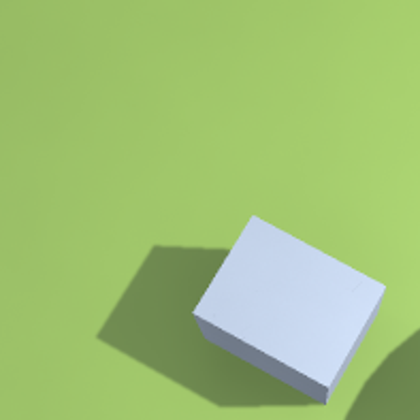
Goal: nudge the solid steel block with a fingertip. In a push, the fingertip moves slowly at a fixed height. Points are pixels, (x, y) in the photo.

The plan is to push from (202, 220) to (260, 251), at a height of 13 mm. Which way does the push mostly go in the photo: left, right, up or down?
right

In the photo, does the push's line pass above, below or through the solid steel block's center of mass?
Above it

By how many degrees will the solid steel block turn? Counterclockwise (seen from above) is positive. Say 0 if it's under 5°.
-11
